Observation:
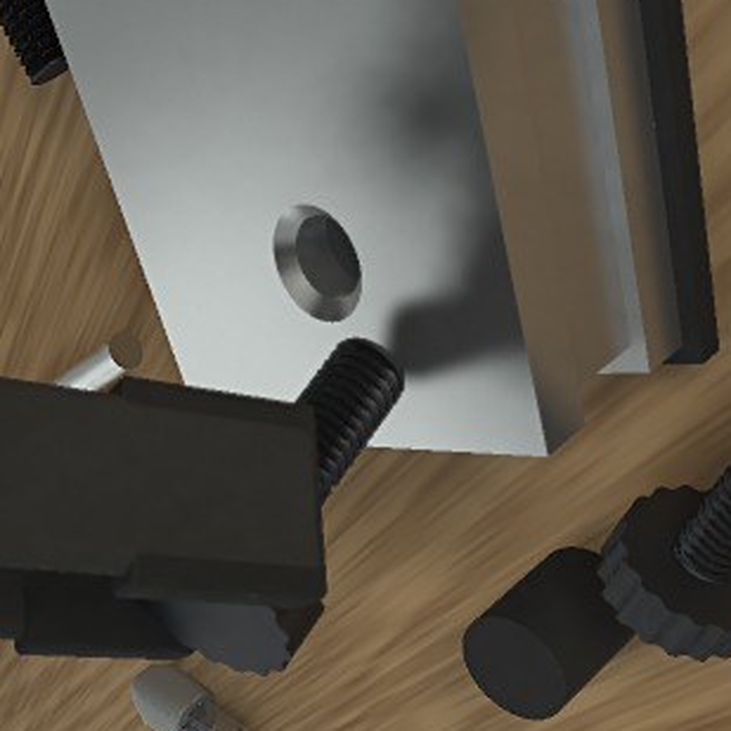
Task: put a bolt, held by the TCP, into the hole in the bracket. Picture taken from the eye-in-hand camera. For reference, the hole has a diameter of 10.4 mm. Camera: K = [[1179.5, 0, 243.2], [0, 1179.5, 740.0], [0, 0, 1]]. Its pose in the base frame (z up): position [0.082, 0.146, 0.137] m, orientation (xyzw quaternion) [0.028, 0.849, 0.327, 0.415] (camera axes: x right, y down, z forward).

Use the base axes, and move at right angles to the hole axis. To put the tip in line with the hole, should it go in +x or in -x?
+x

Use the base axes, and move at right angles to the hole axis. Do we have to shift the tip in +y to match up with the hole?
No

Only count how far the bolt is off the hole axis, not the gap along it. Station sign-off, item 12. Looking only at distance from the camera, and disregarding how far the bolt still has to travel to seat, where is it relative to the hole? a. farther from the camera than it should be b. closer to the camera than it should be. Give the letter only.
b

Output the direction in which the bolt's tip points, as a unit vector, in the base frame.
[0.08, -0.26, -0.96]

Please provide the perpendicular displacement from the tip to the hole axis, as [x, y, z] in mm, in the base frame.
[8.1, -11.6, 0.0]

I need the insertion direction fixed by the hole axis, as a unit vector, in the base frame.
[0.00, 0.00, -1.00]

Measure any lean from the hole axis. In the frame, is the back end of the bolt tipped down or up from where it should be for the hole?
down

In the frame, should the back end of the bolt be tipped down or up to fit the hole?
up
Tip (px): (370, 368)
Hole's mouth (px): (316, 264)
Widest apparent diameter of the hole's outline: 89 px
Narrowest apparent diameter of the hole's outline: 58 px
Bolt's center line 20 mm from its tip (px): (285, 485)
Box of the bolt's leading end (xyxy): [336, 336, 406, 399]
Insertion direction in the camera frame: [0.69, -0.58, 0.44]
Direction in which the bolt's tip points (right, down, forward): [0.53, -0.78, 0.34]
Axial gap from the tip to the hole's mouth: 3.7 mm
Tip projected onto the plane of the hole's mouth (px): (390, 355)
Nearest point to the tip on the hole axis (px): (296, 277)
